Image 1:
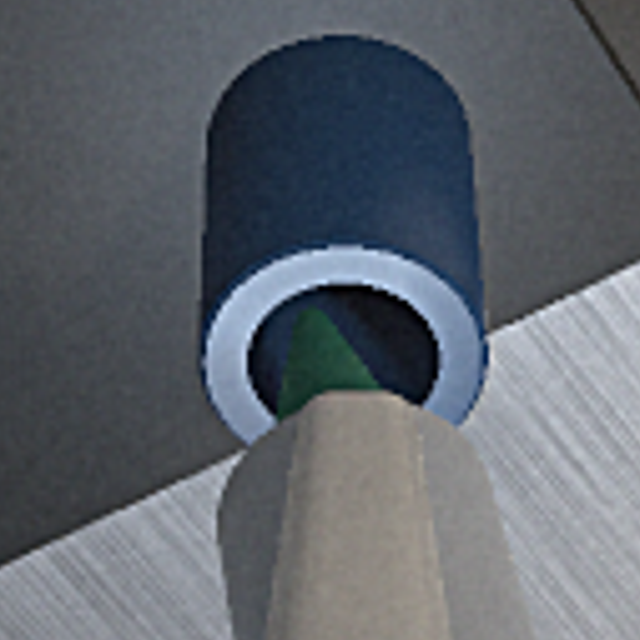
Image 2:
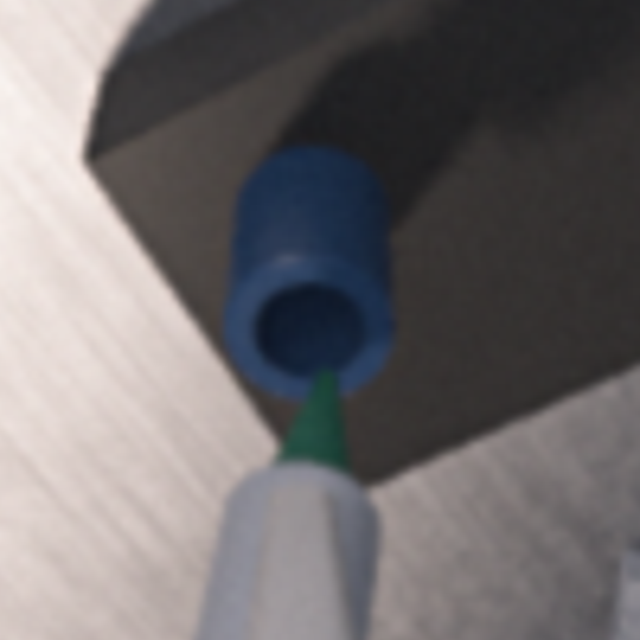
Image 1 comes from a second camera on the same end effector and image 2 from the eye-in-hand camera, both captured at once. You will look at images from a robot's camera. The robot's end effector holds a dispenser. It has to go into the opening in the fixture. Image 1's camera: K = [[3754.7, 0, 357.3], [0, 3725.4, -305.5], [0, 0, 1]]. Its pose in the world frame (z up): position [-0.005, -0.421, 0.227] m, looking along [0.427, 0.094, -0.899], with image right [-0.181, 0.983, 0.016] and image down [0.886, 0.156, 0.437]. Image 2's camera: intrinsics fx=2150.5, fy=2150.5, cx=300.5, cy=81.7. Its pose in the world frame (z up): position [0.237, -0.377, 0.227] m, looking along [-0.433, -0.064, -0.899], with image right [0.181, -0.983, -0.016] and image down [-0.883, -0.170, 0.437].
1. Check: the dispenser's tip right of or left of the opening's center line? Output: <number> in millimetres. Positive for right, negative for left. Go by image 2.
1.9

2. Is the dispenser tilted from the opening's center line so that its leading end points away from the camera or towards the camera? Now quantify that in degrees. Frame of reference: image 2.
6 degrees towards

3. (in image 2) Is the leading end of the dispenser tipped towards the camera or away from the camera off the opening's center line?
towards

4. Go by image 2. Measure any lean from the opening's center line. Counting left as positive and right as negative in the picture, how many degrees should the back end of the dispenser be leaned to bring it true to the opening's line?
-6°

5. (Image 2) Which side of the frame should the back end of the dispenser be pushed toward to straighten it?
Right

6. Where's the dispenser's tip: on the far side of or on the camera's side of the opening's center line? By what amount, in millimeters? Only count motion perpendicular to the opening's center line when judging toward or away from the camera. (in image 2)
4.2 mm to the far side

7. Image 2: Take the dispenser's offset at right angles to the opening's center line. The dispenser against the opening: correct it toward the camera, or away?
toward the camera
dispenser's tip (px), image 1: (311, 323)
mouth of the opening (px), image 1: (343, 362)
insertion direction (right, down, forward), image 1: [-0.02, -0.44, 0.90]
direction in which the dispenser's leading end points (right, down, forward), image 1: [-0.12, -0.34, 0.93]
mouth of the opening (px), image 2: (309, 331)
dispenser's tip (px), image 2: (328, 378)
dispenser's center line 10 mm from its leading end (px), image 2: (316, 446)
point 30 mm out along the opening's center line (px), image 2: (304, 519)
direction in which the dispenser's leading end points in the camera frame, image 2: [0.12, -0.52, 0.84]
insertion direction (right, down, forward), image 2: [0.02, -0.44, 0.90]
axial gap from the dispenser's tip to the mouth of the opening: 2.0 mm
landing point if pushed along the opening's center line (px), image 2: (328, 367)
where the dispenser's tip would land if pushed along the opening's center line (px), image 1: (311, 303)

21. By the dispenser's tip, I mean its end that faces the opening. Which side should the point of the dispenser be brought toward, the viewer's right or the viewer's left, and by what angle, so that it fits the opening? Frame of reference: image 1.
The viewer's right, 6°

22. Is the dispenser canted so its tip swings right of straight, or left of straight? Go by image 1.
Left

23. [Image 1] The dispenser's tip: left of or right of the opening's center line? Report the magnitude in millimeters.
1.8 mm left

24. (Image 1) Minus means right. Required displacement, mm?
-1.8 mm
